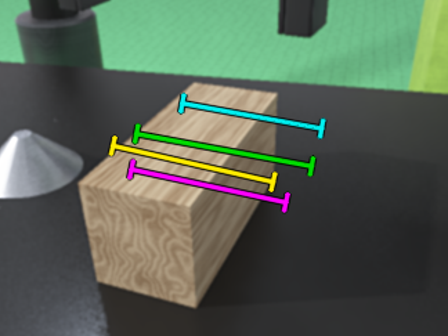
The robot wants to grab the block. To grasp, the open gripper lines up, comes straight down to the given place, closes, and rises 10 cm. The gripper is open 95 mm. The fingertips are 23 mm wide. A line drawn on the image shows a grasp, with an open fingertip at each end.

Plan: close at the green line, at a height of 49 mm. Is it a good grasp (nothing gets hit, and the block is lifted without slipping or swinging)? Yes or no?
Yes
